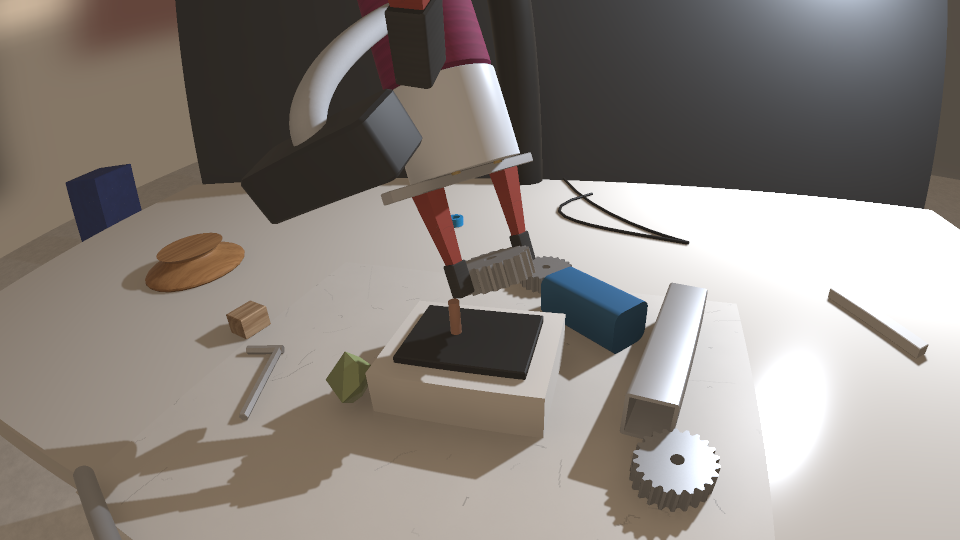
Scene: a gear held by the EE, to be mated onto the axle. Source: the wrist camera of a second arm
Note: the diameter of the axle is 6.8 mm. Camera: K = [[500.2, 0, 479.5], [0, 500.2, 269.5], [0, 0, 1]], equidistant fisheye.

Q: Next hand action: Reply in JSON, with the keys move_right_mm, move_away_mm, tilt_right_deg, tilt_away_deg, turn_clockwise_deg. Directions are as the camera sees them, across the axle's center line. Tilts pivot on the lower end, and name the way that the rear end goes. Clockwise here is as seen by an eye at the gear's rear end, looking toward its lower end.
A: {"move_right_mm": -25.9, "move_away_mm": 5.1, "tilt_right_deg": 13, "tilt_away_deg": -15, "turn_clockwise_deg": 0}
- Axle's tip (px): [453, 301]
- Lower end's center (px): [497, 281]
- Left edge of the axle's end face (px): [447, 301]
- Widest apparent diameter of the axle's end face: 11 px
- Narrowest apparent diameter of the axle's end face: 6 px
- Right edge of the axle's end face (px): [459, 300]
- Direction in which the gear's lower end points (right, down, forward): [0.28, 0.94, 0.18]
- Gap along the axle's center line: 13.9 mm
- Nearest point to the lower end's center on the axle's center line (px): [451, 280]
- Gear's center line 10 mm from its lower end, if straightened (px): [496, 265]
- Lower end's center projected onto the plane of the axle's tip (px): [497, 302]
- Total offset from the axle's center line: 26.4 mm
